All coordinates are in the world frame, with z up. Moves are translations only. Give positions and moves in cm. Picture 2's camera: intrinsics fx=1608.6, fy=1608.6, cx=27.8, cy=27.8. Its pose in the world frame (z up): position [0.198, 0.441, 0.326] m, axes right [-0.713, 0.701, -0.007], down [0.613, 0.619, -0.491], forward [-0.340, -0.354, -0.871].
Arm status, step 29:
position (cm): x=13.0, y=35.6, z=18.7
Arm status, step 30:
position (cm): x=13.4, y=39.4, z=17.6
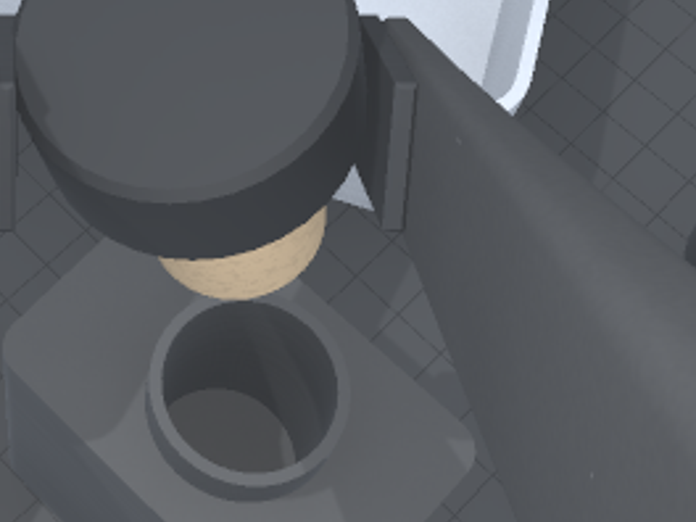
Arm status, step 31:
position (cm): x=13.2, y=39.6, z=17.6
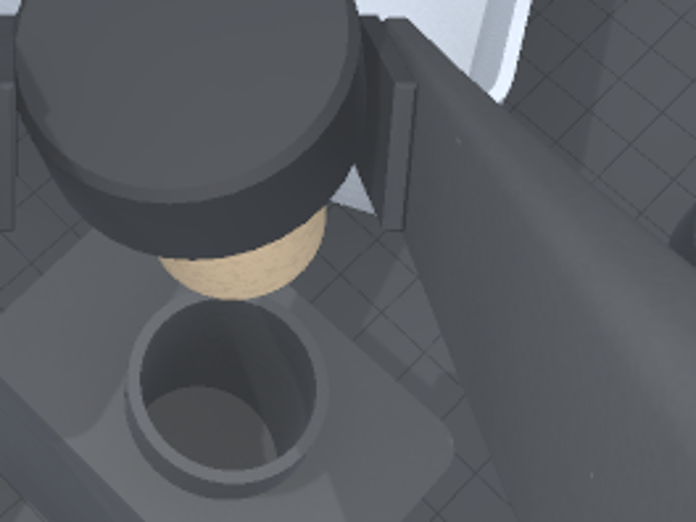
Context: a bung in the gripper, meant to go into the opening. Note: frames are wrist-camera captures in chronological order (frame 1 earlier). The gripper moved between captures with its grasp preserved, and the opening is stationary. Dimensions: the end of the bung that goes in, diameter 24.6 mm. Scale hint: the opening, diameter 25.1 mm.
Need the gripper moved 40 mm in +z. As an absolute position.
x=13.2, y=39.6, z=21.6
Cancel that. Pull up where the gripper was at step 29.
x=13.0, y=35.6, z=18.7
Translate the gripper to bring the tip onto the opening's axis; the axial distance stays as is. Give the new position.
x=13.4, y=40.3, z=17.6
